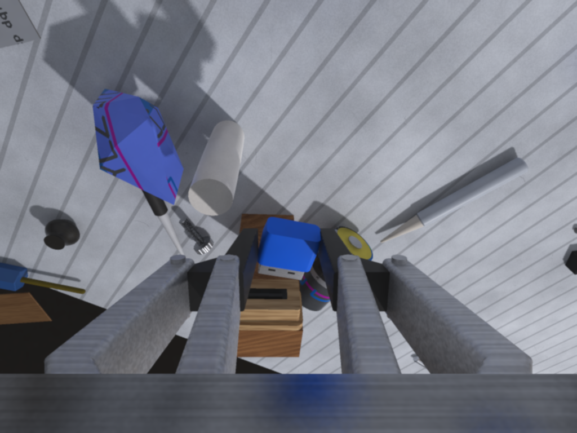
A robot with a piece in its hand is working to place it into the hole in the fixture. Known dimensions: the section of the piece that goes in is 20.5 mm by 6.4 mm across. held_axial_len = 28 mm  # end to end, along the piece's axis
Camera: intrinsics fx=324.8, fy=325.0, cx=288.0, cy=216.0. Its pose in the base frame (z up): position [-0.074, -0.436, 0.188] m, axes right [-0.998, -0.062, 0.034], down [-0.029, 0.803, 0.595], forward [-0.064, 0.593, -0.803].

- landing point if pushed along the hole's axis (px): [278, 290]
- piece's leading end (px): [279, 271]
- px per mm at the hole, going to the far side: 1.6

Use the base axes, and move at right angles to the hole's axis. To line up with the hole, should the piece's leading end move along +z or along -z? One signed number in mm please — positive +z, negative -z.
2.2

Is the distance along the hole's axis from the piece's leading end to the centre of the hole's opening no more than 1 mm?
no

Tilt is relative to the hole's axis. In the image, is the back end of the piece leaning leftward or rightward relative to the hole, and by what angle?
Rightward, 10°

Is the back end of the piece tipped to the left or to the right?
right
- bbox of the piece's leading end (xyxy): [257, 262, 301, 280]
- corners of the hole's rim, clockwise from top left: [244, 288], [287, 288], [287, 299], [243, 298]

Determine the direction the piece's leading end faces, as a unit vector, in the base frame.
[0.17, 0.98, -0.07]
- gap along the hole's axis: 13.1 mm

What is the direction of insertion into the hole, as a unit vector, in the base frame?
[0.00, 1.00, 0.00]
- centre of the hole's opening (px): [265, 293]

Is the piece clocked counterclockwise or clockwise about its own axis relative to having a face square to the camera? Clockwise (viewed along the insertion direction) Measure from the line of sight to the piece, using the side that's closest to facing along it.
counterclockwise

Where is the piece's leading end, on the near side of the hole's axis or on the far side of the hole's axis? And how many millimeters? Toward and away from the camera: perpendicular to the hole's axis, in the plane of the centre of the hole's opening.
far side, 2.4 mm

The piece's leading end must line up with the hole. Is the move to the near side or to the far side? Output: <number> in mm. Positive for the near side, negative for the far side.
2.4
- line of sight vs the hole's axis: 40 degrees

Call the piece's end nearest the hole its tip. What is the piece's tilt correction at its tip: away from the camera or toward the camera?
The tip needs 4° toward the camera.

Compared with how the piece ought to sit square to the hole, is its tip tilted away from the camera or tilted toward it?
Away from the camera
